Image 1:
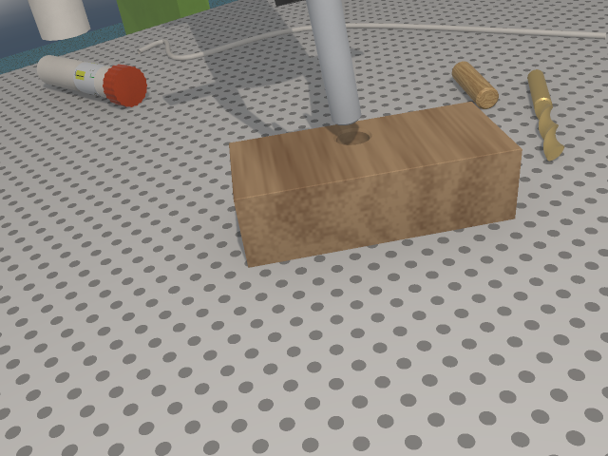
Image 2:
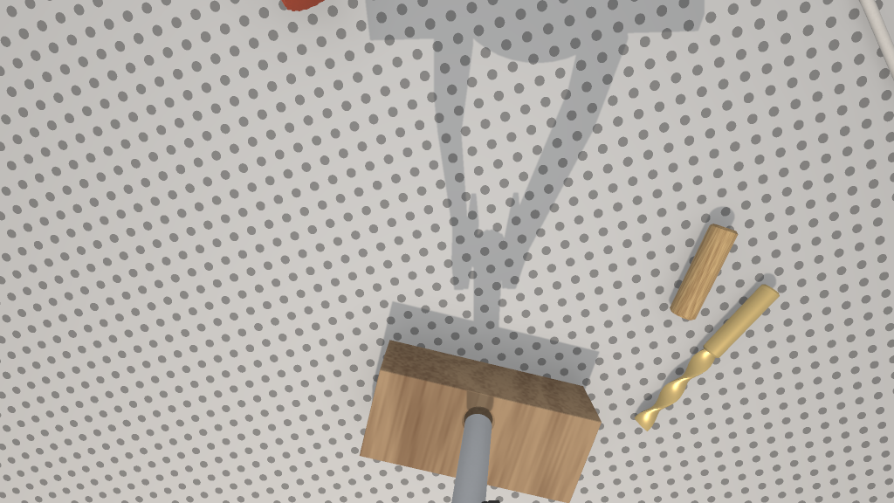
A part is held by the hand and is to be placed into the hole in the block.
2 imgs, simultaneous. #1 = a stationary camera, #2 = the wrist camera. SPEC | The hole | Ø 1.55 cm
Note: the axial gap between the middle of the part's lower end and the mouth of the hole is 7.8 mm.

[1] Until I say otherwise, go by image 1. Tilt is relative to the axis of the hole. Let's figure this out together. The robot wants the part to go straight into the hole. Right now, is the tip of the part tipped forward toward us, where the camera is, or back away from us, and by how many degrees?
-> Back away from us, 6 degrees.
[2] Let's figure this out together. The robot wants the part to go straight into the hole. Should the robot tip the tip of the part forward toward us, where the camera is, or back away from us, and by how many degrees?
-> Forward toward us, 6 degrees.
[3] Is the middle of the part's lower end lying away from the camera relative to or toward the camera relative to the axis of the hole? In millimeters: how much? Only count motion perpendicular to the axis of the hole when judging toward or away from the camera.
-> Away, 3.4 mm
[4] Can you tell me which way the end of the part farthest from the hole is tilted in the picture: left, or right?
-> Left
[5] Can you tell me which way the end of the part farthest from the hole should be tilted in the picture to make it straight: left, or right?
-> Right
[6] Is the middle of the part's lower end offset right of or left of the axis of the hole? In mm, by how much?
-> Left, 2.0 mm
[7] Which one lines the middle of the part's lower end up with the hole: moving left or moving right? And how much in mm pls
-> Right, 2.0 mm
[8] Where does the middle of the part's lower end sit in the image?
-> (346, 118)
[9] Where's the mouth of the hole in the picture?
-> (352, 136)
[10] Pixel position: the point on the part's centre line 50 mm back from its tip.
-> (325, 12)
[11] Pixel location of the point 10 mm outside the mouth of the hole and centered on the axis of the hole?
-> (351, 116)
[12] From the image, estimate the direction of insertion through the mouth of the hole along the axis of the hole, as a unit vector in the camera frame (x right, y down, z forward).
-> [0.12, 0.82, 0.56]
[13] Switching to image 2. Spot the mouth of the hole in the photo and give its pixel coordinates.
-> (478, 421)
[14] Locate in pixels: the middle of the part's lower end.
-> (478, 423)
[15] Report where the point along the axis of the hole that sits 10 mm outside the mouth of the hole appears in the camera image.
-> (479, 433)
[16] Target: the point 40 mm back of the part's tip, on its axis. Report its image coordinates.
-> (470, 487)
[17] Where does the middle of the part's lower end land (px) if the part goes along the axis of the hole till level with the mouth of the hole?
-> (477, 414)
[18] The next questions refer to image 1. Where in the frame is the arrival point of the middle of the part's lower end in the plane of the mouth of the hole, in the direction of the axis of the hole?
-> (348, 133)
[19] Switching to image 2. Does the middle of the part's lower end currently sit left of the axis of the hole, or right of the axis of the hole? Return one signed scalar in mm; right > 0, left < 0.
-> -0.1
